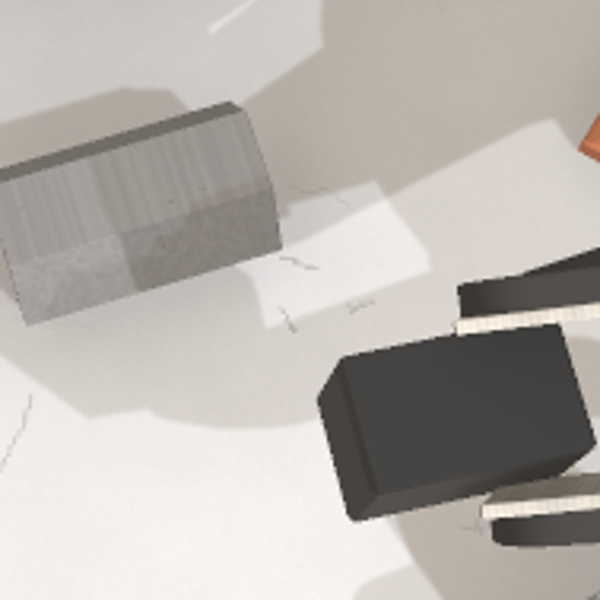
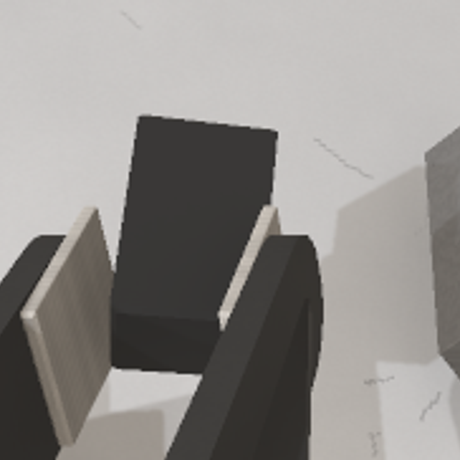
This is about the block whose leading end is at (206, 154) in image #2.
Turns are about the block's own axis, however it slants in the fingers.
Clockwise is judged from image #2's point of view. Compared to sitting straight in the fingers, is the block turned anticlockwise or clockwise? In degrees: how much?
17° clockwise
